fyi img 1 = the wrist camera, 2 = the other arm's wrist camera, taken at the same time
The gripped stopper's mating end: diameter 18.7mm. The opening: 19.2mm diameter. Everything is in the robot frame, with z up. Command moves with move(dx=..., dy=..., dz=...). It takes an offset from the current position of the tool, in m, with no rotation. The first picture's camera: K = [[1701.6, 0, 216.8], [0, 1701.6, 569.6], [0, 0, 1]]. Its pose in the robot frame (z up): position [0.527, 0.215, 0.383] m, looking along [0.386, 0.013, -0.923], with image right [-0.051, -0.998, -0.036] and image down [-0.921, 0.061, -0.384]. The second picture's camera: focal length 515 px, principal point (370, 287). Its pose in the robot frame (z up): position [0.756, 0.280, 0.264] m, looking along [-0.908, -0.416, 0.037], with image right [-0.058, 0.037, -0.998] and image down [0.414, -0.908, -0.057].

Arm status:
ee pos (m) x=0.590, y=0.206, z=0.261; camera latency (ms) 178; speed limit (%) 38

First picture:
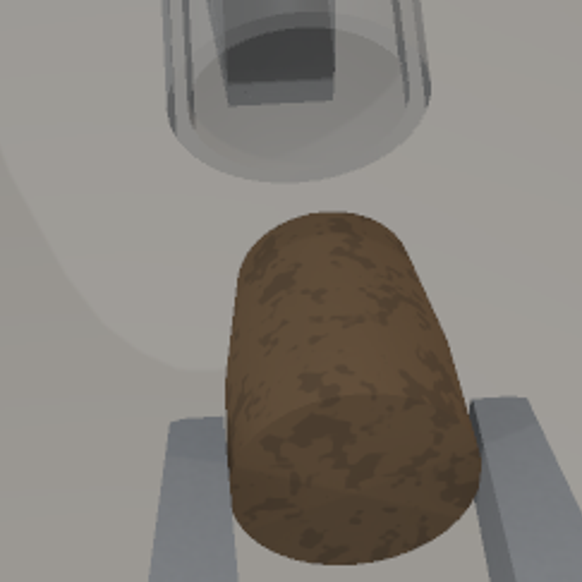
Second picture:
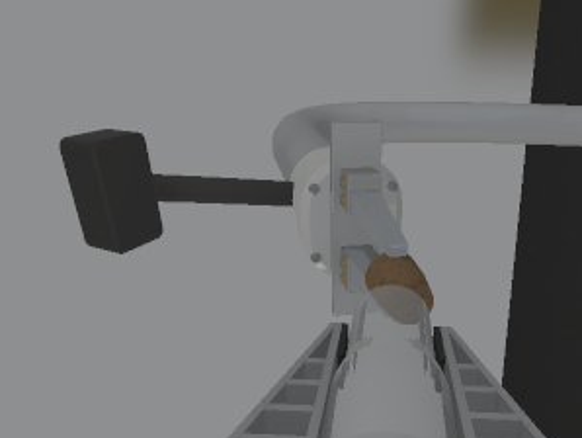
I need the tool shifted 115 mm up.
move(dx=0.000, dy=0.000, dz=0.115)
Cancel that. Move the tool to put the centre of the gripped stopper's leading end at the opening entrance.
move(dx=0.014, dy=0.001, dz=0.006)
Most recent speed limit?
38%
